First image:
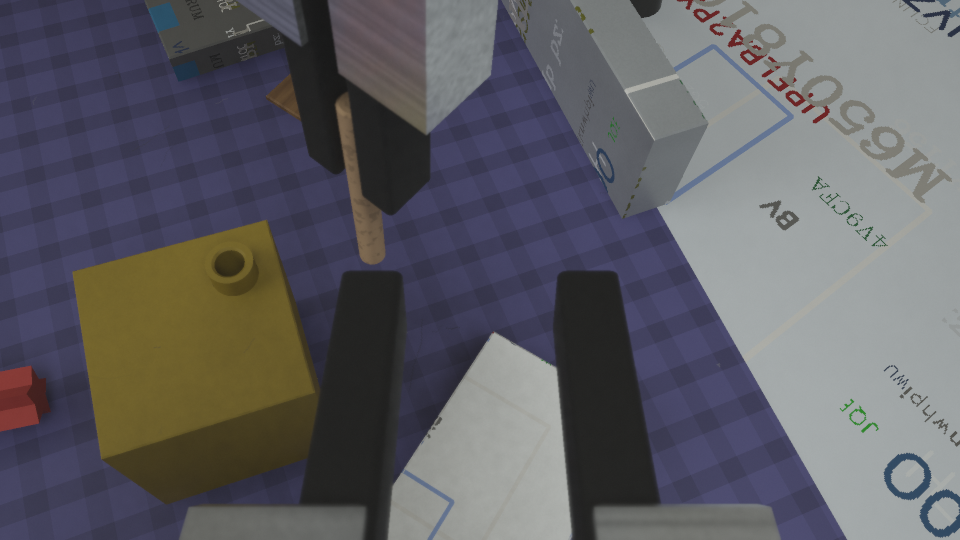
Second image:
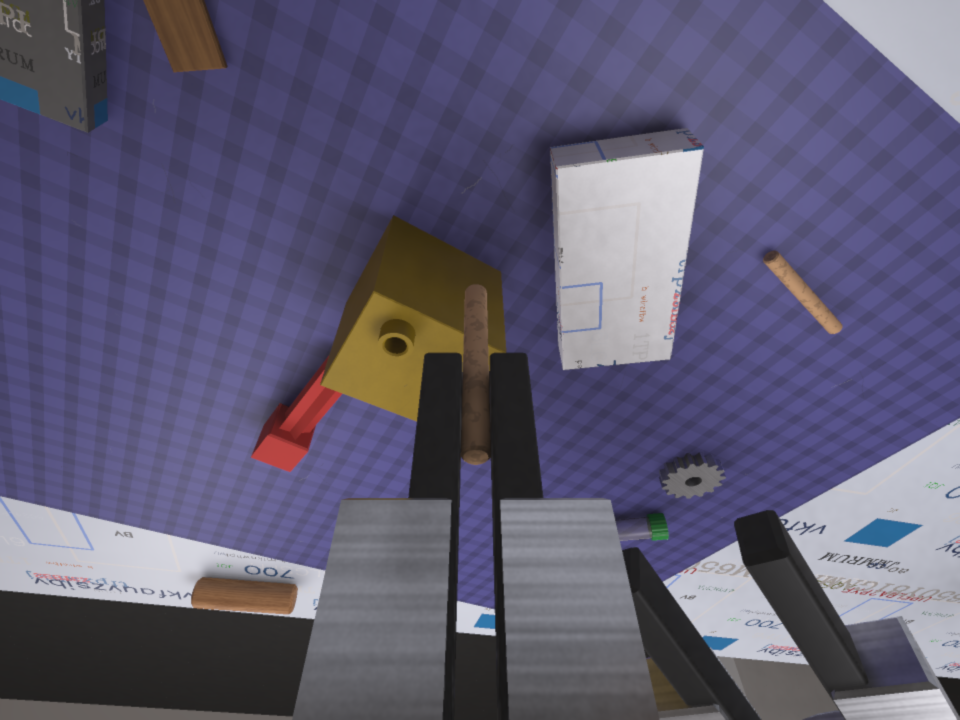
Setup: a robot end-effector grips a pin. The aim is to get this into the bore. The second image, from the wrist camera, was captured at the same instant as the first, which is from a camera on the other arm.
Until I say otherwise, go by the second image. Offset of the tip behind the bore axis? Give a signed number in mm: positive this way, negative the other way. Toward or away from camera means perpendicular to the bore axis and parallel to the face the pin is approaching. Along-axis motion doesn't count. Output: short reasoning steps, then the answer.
The second image: tip at [475, 292], bore at [395, 346]
The first image: tip at [372, 254], bore at [229, 262]
Let g be the gap along the axis, d the offset away from the second image's camera, and s the offset to the right in the second image
s ≈ 23.3 mm
In the second image it looks -20.0 mm out along the axis: 0.67 g + 0.74 d - 0.08 s = -20.0
In the first image it looks 32.2 mm across the axis (right is positive): -0.97 d + 0.25 s = 32.2
Solving: g = 3.0 mm, d = -27.2 mm
Answer: -27.2
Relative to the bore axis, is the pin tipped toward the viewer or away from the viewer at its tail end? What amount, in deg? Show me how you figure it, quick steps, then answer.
Tip at [475, 292]
50 mm back along its center line: [475, 422]
If it were straight, that would be at [475, 422]
The difference has a component of 0.0 px away from the viewer
At about 2.96 px/mm, that's 0.0 / 2.96 = 0.0 mm
Its tail end leans asin(0.0 / 50) = 0° that way
Answer: 0°
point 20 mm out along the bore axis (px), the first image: [209, 221]
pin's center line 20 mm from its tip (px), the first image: [367, 212]
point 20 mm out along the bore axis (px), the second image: [387, 390]
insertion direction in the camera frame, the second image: [0.00, -0.67, 0.74]
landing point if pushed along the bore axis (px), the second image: [475, 286]
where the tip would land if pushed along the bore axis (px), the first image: [373, 259]
